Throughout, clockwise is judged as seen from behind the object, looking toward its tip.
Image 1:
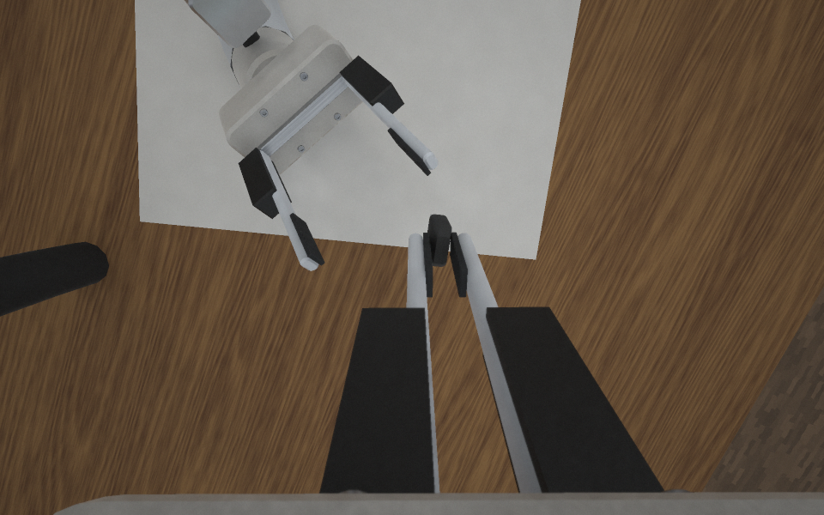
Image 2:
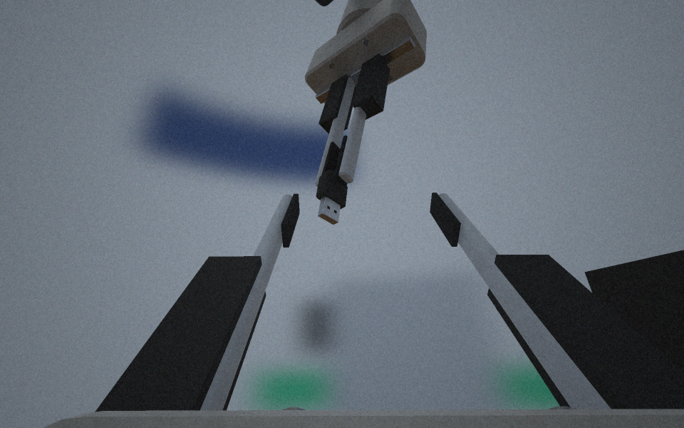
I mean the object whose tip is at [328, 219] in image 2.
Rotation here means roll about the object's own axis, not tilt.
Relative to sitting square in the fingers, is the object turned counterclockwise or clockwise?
clockwise

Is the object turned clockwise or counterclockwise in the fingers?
clockwise
